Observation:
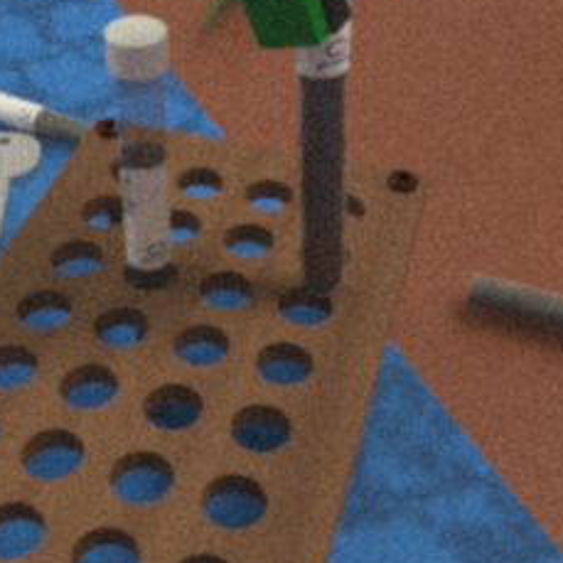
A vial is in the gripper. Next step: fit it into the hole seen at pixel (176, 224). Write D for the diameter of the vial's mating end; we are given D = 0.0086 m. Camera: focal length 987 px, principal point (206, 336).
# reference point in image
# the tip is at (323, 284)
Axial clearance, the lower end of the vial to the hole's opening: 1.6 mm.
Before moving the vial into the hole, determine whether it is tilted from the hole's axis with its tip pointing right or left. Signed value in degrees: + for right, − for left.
+5
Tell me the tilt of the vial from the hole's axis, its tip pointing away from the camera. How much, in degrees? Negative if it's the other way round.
-2
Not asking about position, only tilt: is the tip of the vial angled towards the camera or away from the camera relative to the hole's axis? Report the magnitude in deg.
towards, 2 degrees
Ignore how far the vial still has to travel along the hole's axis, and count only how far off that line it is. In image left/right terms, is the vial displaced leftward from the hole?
No
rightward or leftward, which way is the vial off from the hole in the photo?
rightward
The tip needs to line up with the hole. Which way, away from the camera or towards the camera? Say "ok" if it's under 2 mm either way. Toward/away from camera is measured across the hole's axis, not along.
away
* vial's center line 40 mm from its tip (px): (322, 102)
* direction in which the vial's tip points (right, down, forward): [0.08, 0.73, 0.68]
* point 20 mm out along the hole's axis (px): (173, 145)
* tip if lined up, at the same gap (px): (176, 218)
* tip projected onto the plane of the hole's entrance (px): (322, 290)
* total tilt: 5 degrees
